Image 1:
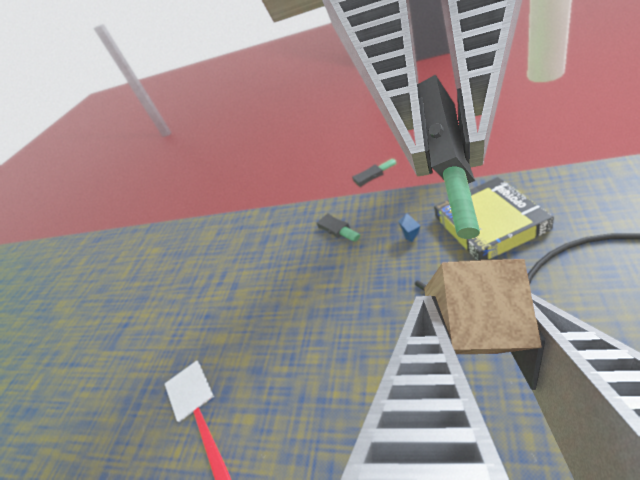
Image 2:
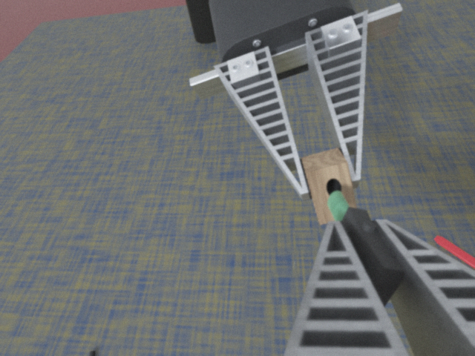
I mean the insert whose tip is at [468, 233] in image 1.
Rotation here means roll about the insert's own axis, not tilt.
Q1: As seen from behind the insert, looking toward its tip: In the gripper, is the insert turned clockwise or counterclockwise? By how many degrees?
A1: Clockwise, 18 degrees
